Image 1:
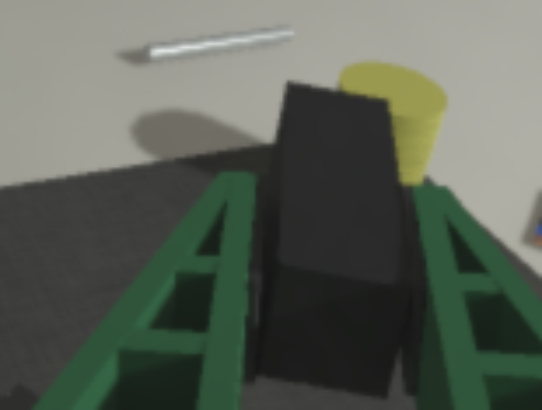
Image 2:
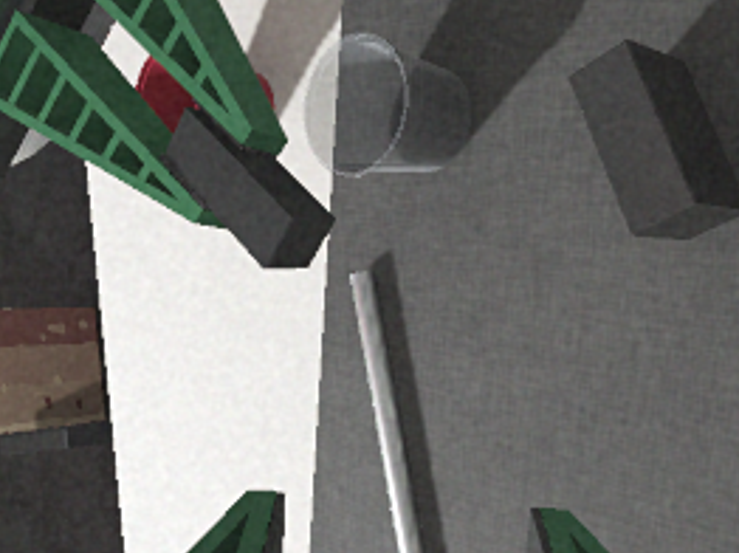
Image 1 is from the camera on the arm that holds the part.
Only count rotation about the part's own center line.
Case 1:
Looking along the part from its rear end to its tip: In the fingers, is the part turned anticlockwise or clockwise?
Clockwise

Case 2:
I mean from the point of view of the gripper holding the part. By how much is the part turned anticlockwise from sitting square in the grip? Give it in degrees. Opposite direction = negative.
-8
